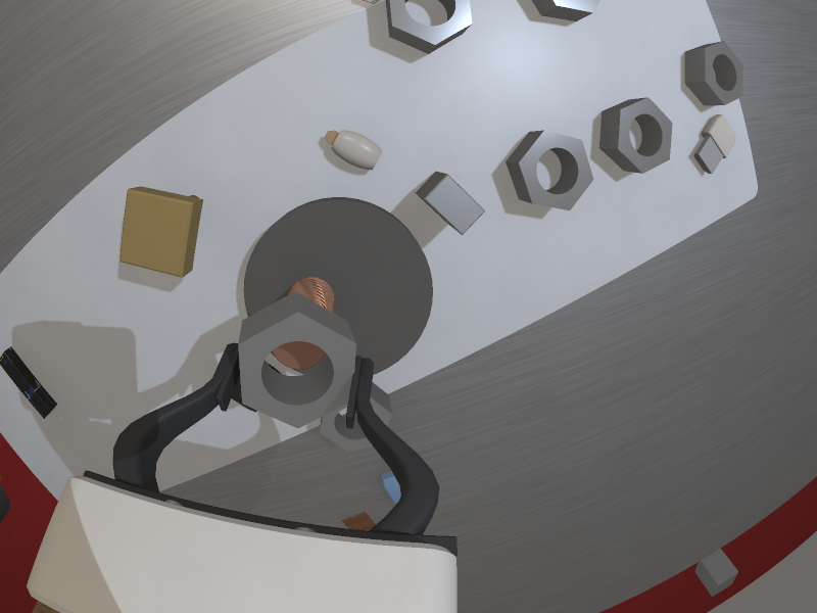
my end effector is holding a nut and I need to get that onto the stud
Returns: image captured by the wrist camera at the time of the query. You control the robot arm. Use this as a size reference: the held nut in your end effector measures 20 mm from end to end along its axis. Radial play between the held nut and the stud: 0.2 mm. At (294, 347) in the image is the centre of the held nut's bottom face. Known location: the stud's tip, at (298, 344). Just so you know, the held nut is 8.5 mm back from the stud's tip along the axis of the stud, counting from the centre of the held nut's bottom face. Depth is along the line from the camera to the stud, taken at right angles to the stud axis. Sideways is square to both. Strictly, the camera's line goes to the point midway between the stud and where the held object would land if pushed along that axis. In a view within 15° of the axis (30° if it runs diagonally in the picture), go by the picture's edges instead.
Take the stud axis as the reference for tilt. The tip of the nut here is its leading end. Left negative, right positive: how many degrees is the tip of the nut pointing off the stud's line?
-10.2°

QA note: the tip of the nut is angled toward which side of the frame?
Left

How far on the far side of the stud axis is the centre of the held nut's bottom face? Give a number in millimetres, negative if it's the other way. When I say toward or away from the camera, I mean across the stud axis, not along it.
-2

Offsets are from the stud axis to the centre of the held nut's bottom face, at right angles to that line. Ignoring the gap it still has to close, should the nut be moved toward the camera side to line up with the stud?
No

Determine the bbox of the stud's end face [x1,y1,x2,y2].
[271, 318, 325, 368]

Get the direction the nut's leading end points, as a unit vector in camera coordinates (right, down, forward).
[-0.29, -0.35, 0.89]

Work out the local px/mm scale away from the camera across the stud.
2.3

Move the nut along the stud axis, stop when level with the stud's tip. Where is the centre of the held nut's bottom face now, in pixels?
(297, 338)

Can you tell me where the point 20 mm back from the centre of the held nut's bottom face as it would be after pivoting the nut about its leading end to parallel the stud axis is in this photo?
(286, 373)
